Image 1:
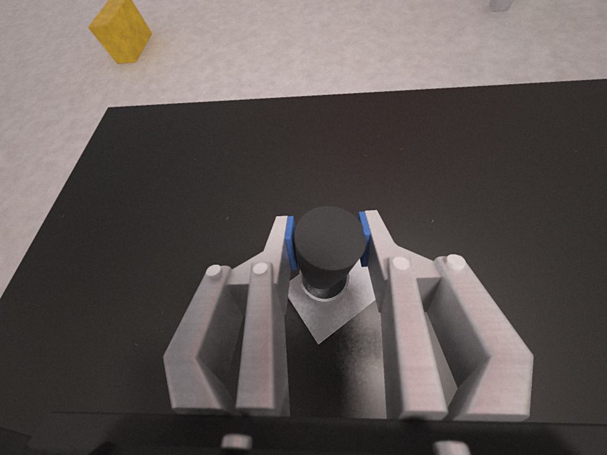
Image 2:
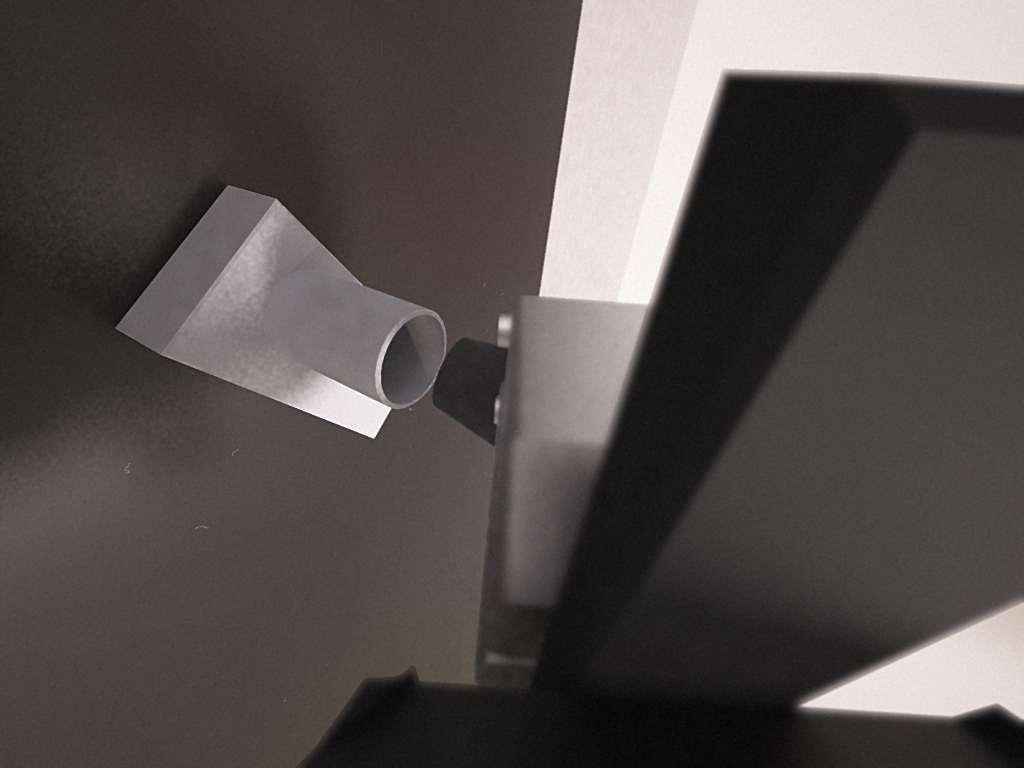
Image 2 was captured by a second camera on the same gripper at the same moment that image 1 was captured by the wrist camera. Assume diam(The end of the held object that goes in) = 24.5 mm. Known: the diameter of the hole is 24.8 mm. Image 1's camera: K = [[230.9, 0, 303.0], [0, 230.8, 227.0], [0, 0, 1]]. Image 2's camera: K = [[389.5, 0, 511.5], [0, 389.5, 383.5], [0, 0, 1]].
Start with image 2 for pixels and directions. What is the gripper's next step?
Swing the held object's back end 10° towards the camera, pivoting on its leading end. Move the held object 1 mm down in the image and 1 mm away from the camera. Then push it straight in.
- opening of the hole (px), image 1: (324, 275)
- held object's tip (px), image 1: (320, 270)
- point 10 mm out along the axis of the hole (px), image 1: (323, 271)
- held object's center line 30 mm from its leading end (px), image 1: (327, 244)
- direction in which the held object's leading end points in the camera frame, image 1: [-0.03, 0.50, 0.87]
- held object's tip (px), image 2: (452, 372)
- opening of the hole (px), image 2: (415, 360)
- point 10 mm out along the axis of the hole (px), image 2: (446, 373)
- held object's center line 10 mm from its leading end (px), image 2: (488, 388)
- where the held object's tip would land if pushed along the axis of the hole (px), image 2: (415, 356)
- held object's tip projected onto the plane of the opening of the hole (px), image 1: (321, 275)
